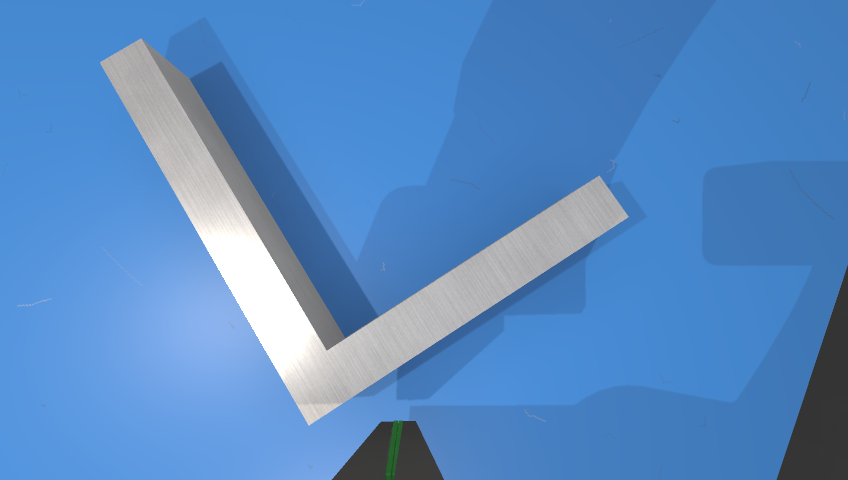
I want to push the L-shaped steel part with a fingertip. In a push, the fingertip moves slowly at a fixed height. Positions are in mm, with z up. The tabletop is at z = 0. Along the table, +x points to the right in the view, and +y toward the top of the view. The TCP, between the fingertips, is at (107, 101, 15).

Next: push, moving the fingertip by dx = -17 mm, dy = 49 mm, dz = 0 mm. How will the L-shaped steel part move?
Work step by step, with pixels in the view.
The push goes from (398, 431) to (358, 307).
In the view, it goes mostly up.
The center of mass is at (338, 250).
The push's line passes through the center of mass.
Pushing up, through the center of mass, slides it with almost no turn.
Answer: It slides along with almost no turn.
